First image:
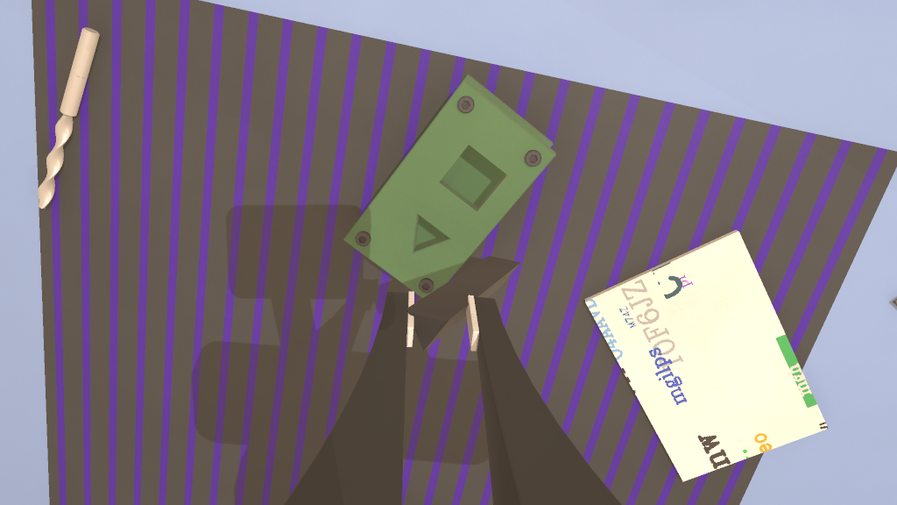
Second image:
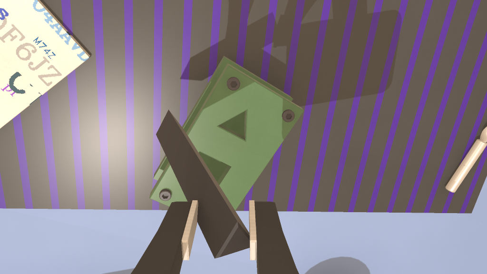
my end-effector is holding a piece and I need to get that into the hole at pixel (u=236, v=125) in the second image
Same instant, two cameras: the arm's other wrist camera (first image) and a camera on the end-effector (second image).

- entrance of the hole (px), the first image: (426, 235)
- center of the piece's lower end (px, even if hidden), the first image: (503, 267)
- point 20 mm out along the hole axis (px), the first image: (419, 255)
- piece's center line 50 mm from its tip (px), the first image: (453, 306)
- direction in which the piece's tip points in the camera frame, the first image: [0.36, -0.19, 0.91]
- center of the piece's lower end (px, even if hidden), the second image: (169, 124)
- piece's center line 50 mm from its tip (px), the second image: (210, 197)
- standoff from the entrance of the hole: 9 mm
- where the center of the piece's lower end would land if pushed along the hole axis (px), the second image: (170, 117)
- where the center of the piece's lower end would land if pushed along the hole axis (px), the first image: (504, 259)
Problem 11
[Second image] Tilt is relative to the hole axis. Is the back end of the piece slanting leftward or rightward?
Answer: It slants rightward.
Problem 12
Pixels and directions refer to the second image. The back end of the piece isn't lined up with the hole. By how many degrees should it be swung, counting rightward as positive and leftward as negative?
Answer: -16°
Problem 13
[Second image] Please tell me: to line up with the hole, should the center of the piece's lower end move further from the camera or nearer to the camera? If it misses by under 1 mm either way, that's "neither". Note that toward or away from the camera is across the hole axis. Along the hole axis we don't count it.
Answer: further
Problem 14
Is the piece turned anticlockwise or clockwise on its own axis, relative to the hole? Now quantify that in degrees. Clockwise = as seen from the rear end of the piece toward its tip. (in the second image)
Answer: anticlockwise, 32 degrees
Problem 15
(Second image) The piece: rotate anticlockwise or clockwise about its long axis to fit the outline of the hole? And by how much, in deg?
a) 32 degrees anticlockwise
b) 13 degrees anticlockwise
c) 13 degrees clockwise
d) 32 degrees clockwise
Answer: d
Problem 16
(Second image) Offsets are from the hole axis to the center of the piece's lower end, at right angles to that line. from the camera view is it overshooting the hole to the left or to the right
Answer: to the left
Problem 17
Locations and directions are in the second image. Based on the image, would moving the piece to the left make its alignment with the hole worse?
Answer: Yes
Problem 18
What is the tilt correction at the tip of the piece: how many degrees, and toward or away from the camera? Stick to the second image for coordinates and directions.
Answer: 8° away from the camera
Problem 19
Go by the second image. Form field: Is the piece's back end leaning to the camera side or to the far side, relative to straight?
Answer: The back end leans 8° to the far side.
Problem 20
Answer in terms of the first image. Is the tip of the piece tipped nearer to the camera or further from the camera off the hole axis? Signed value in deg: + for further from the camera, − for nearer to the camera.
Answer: +5
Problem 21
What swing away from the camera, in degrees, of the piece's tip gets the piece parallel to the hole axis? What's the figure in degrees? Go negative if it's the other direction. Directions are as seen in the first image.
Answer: -5
